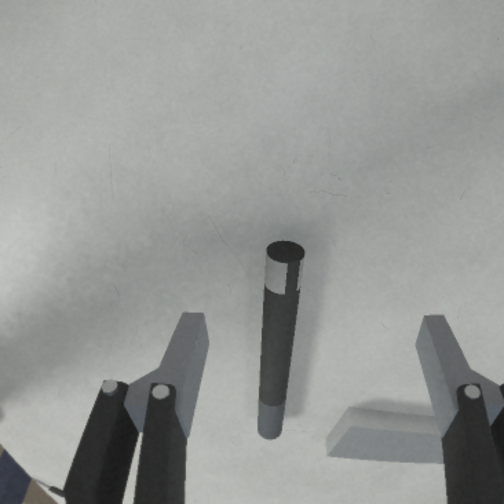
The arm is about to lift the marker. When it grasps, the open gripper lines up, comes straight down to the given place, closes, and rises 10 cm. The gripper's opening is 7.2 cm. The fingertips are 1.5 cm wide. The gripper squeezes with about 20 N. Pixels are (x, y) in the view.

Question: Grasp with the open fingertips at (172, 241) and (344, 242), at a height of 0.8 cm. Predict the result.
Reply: It's held firmly, and lifts cleanly.
